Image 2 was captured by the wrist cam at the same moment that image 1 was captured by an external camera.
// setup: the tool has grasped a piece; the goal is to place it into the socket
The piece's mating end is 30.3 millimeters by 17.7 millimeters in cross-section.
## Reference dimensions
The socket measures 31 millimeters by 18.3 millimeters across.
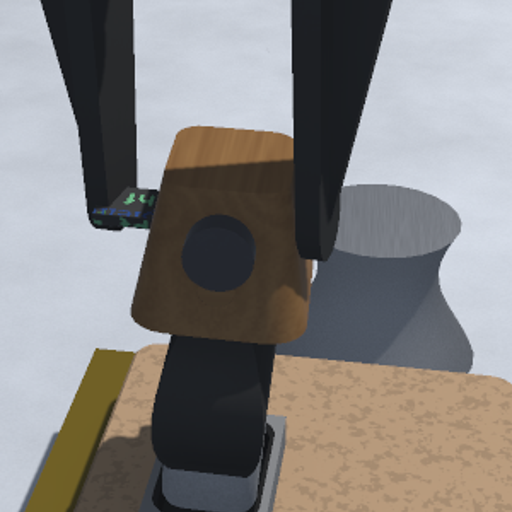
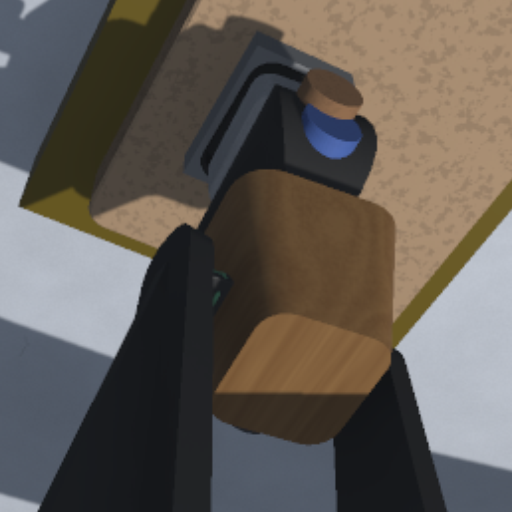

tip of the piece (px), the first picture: (215, 462)
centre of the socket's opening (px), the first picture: (215, 464)
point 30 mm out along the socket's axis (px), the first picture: (215, 332)
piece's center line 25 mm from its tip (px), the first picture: (221, 353)
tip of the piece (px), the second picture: (266, 134)
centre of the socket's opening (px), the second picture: (266, 132)
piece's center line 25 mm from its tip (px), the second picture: (276, 208)
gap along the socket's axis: 0.5 mm
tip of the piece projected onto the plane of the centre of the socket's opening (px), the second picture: (266, 133)
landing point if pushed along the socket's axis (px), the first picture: (215, 464)

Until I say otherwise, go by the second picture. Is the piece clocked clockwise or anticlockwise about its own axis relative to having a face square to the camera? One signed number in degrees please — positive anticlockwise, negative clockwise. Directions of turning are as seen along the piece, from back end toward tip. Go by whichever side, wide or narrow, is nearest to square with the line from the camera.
-31.3

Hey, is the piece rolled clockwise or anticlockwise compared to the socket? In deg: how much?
2.8° anticlockwise

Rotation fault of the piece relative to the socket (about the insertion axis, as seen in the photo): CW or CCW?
CCW

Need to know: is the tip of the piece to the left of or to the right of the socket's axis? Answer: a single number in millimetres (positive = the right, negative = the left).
0.0

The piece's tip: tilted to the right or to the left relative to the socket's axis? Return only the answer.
left

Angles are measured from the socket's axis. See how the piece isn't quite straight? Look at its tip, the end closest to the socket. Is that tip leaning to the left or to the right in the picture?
Left

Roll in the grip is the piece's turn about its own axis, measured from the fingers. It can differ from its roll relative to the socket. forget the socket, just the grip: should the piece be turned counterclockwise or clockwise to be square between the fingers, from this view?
clockwise

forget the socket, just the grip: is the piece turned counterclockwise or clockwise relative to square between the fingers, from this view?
counterclockwise
